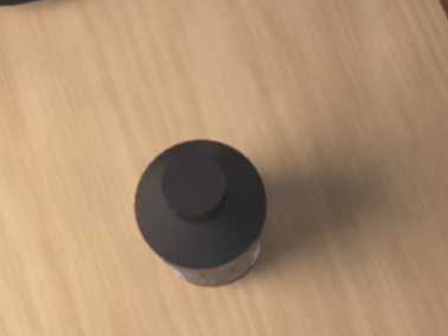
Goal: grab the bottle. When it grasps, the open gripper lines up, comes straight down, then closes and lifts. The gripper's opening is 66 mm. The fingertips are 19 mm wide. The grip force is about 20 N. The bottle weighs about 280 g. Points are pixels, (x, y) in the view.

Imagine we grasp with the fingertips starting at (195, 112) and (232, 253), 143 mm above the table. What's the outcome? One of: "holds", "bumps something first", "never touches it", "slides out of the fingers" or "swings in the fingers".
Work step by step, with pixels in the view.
Way in: clear.
The fingers overlap it by 7 mm from their tips.
Width at the pads: 27 mm
Once gripped, the pads press on it head-on.
Weight: about 280 g
Center of mass: (205, 218), 8 mm horizontally from the middle of where it's gripped
The pads can hold that.
Answer: holds
